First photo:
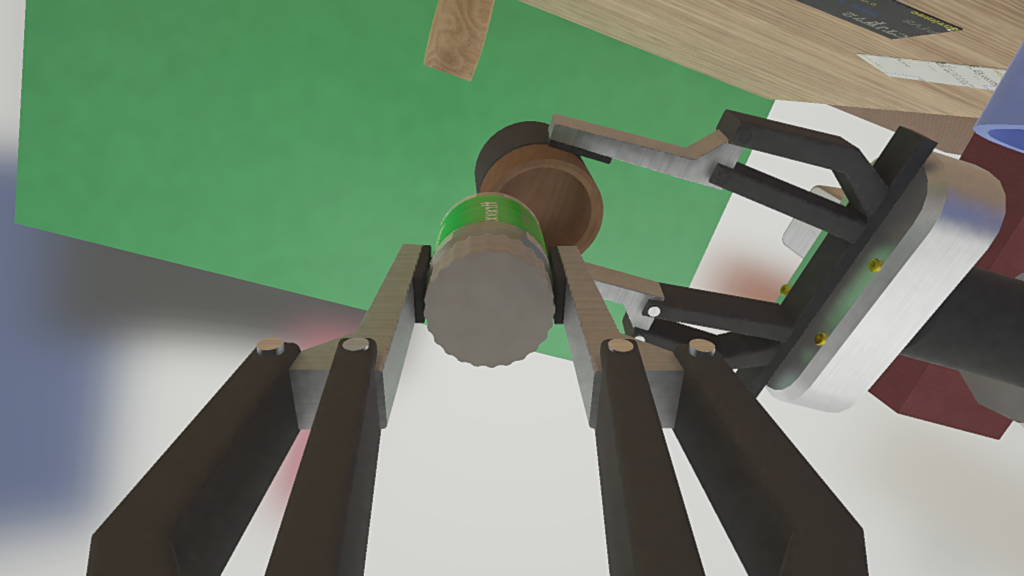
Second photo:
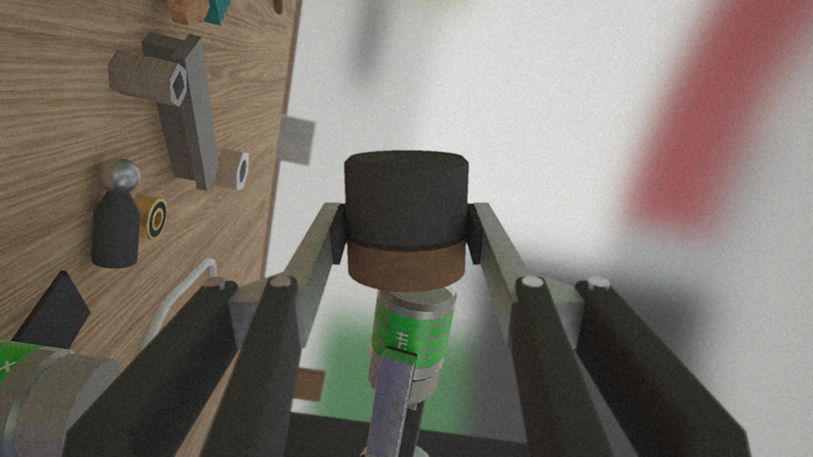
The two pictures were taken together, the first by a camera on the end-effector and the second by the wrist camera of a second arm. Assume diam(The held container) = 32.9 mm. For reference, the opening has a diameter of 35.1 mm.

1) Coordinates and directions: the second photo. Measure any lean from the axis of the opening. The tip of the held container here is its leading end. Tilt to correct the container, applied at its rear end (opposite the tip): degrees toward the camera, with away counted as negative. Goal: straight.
7°

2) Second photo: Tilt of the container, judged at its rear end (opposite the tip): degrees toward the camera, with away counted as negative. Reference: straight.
-7°

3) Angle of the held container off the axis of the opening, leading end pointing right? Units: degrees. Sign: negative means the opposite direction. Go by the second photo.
8

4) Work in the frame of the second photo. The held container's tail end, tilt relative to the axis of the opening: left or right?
Left

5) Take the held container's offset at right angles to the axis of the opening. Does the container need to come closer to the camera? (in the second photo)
Yes.

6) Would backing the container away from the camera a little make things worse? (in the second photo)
Yes
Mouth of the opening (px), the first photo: (542, 218)
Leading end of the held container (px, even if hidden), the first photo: (490, 240)
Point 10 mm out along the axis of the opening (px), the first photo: (547, 232)
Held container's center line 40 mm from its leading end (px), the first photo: (489, 295)
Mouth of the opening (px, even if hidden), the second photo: (406, 268)
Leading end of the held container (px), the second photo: (418, 285)
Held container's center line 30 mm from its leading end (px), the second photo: (408, 344)
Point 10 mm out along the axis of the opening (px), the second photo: (406, 293)
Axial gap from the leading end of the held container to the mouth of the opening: 14 mm
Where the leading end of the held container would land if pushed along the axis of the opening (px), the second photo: (418, 251)
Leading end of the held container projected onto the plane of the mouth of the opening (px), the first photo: (487, 219)
